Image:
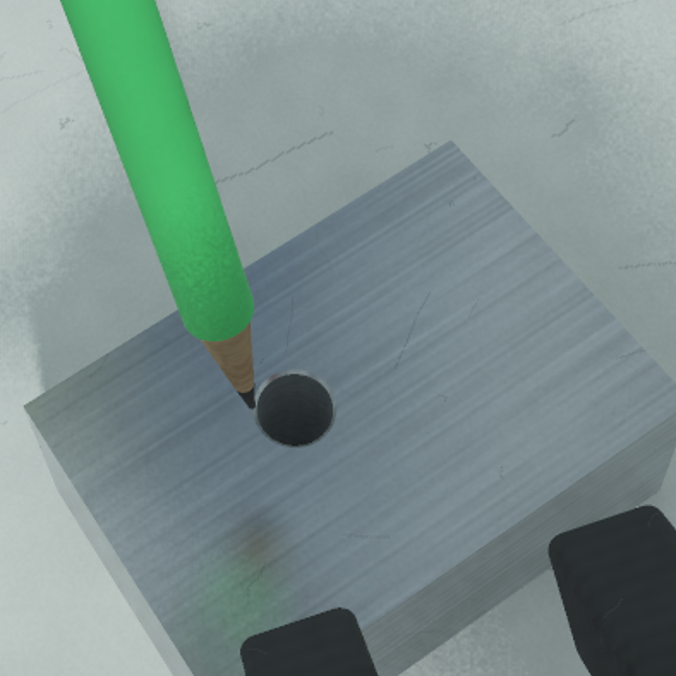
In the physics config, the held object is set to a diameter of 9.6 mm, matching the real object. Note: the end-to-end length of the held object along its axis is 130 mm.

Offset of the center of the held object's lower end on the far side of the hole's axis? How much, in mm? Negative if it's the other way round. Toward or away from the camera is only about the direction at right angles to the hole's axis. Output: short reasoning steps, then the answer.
Lower end at [252, 406], hole at [294, 408]
Gap along the axis ≈ 22.2 mm
Pushed straight in, it lands at [260, 467]
Its miss has a component of 55.9 px towards the camera
Scale that way ≈ 6.32 px/mm
Offset = 55.9 / 6.32 = 8.8 mm
So: -8.8
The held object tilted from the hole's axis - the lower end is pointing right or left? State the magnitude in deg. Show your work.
Lower end at [252, 406]
50 mm back along its center line: [170, 176]
If it were straight, that would be at [226, 226]
The difference has a component of 50.9 px left
At about 8.6 px/mm, that's 50.9 / 8.6 = 5.9 mm
Its upper end leans asin(5.9 / 50) = 7° that way, so its lower end points right
So: Right, 7°
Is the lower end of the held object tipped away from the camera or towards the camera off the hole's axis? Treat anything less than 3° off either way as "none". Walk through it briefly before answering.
If it were straight, the held object would be seen about 24° from end-on
It's seen about 34° from end-on
Its upper end leans 34 - 24 = 10° away from the camera, so its lower end points towards the camera
So: Towards
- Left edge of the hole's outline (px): [256, 411]
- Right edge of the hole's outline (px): [332, 404]
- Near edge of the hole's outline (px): [299, 444]
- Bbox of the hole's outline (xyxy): [256, 372, 333, 444]
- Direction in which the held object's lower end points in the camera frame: [0.25, 0.69, 0.68]
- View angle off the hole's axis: 24°
